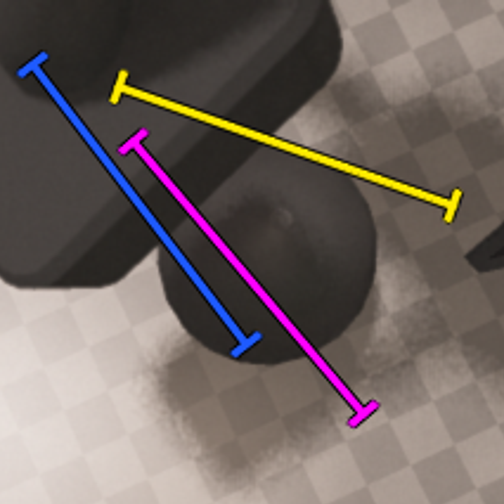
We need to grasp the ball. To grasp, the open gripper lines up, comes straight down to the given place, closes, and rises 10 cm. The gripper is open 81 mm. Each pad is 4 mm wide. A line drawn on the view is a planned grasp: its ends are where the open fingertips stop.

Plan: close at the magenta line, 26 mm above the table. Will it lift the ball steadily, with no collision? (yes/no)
yes
